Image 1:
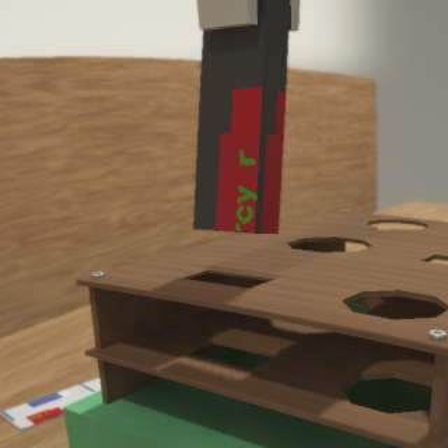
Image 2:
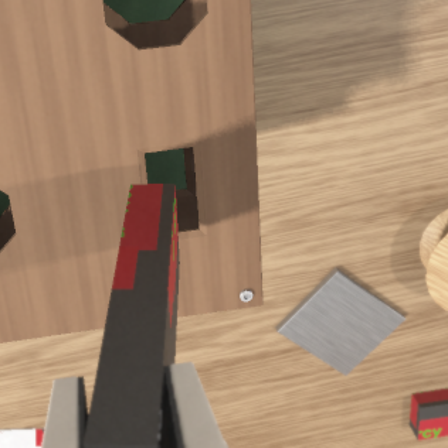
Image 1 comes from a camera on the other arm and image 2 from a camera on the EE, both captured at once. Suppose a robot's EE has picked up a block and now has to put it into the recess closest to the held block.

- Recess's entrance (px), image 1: (226, 276)
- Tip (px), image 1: (235, 231)
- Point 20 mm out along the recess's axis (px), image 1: (223, 213)
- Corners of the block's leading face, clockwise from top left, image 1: (193, 229), (217, 229), (278, 234), (254, 233)
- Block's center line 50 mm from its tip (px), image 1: (242, 79)
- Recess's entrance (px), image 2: (173, 193)
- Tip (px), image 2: (155, 224)
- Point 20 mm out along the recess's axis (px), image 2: (183, 229)
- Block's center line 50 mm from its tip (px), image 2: (142, 352)
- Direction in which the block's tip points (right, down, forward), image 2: [0.06, -0.40, 0.91]
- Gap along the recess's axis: 13.3 mm
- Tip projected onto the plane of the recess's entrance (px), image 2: (150, 200)
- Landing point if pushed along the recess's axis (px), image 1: (237, 271)
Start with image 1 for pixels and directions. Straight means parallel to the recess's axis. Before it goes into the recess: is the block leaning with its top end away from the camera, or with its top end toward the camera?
away
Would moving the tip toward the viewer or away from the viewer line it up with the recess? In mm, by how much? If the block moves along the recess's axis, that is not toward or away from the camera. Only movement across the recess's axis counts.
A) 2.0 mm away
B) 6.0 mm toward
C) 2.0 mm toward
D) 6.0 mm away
B
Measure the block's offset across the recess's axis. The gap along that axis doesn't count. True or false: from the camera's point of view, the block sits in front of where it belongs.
False
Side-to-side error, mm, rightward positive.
3.3 mm
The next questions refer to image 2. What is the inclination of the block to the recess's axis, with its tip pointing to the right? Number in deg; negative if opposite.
9.8
